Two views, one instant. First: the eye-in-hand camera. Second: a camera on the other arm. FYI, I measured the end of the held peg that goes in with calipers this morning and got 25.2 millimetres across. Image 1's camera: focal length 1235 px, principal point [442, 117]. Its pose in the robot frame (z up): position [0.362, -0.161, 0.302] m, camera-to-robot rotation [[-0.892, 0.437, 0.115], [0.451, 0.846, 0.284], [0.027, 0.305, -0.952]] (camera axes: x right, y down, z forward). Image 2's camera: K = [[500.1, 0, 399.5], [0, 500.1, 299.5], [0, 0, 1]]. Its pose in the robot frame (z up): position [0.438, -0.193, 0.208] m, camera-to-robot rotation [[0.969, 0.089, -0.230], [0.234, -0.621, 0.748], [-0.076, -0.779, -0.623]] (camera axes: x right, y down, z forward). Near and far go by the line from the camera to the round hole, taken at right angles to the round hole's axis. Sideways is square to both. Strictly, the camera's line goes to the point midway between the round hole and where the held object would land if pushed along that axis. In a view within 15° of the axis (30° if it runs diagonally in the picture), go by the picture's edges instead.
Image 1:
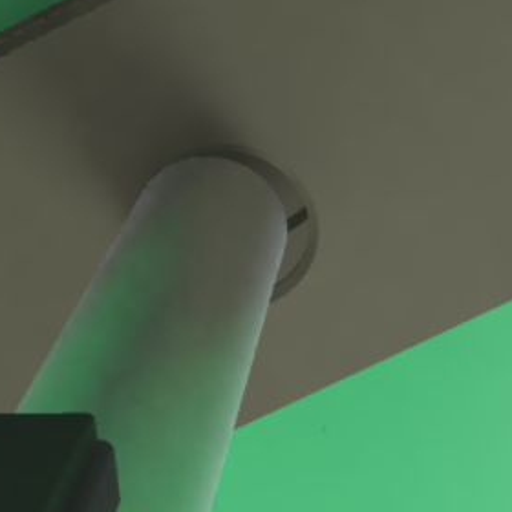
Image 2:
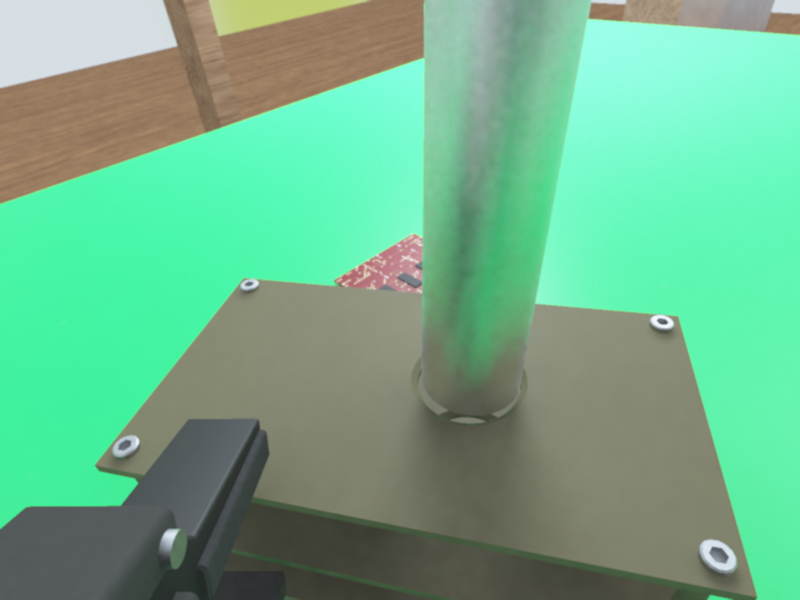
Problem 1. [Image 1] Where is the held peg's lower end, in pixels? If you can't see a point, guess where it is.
[213, 221]
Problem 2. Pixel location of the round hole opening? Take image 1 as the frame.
[227, 229]
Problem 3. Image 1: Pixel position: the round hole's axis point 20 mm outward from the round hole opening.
[210, 280]
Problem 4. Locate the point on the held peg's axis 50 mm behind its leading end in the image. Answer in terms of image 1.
[144, 386]
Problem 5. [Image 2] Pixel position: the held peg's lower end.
[469, 382]
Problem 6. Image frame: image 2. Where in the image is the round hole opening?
[468, 378]
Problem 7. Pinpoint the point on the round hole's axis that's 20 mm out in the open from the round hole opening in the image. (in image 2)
[469, 322]
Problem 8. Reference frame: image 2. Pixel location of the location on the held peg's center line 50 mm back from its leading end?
[486, 208]
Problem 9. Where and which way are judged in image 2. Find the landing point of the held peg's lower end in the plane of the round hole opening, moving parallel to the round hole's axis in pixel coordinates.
[469, 387]
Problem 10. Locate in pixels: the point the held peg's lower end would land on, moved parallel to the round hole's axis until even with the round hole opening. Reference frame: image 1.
[215, 217]
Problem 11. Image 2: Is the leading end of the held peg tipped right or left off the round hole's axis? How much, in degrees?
Left, 3°
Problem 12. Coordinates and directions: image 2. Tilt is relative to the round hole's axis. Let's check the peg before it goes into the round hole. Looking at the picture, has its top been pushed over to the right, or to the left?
Right
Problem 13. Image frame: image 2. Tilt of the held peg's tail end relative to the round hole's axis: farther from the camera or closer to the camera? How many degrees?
Farther, 1°
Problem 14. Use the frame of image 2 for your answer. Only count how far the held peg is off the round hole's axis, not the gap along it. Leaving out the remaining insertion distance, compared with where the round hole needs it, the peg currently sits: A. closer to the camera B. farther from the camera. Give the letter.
A
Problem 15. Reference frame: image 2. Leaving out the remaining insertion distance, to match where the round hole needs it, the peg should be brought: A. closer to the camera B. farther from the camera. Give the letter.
B
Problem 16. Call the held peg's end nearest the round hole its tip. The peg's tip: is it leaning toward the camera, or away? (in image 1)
toward
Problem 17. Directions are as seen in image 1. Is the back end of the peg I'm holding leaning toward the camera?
No.
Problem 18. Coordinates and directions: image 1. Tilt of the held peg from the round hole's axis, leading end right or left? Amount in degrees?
Right, 1°
